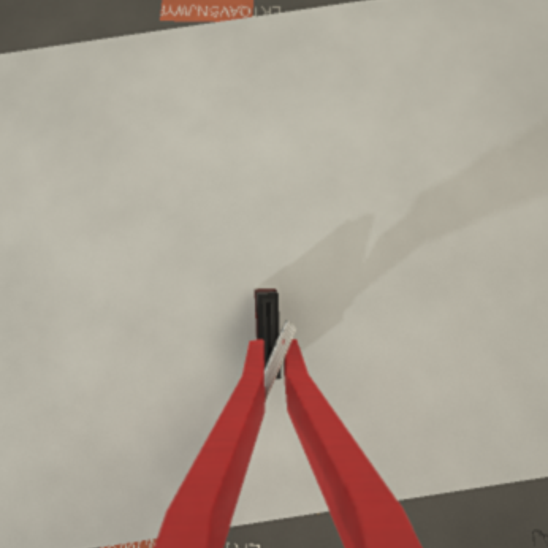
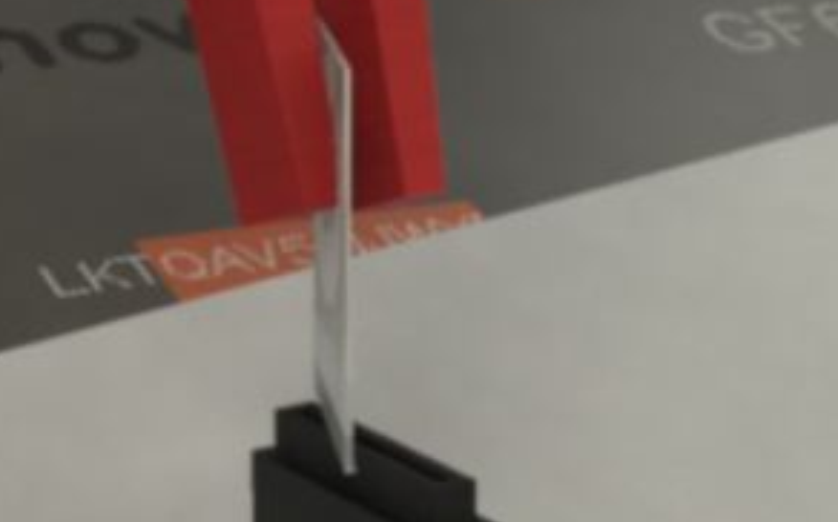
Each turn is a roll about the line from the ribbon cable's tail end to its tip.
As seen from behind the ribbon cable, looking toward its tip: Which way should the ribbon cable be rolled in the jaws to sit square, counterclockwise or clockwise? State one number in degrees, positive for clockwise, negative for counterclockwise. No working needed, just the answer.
-25
